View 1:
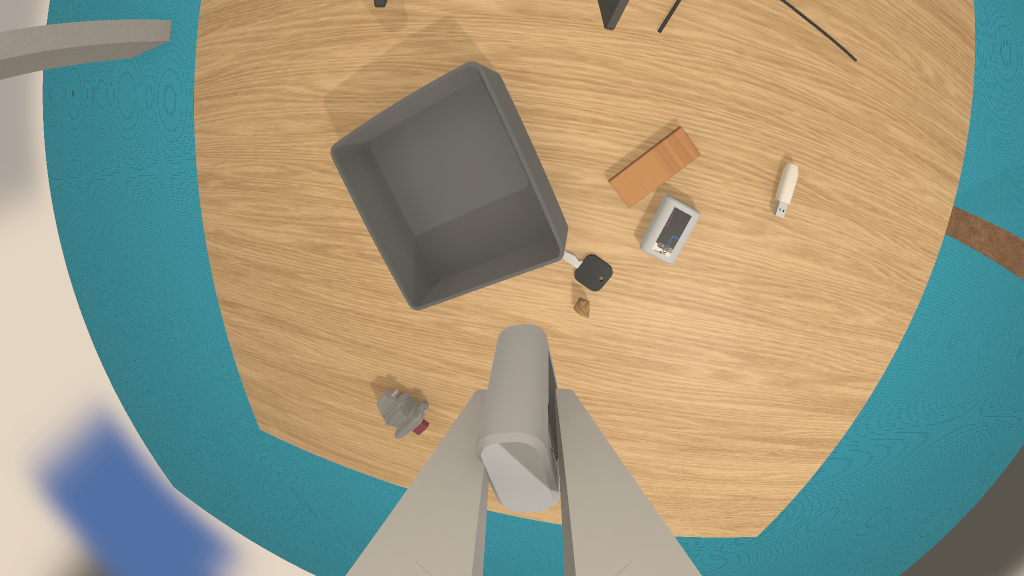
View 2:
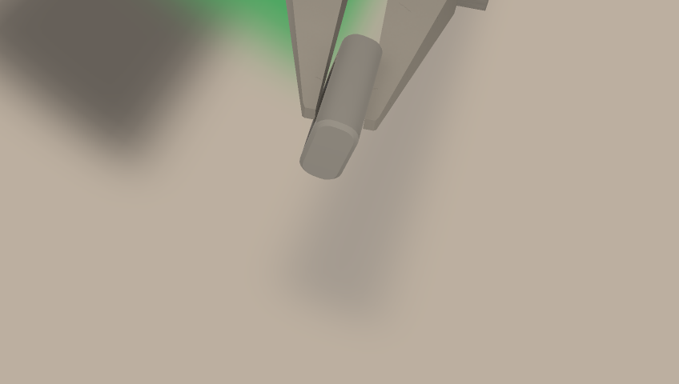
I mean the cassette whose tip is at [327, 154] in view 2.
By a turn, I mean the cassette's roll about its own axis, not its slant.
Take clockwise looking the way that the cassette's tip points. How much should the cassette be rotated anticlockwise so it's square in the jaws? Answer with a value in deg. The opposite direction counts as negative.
-12

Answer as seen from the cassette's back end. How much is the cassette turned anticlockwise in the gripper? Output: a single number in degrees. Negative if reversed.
12

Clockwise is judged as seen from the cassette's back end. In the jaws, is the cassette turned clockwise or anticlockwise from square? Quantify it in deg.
12° anticlockwise

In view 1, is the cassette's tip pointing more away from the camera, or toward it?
Away

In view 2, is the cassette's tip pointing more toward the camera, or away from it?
Toward

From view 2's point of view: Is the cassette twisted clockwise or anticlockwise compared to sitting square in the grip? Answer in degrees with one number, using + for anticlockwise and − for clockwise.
-12
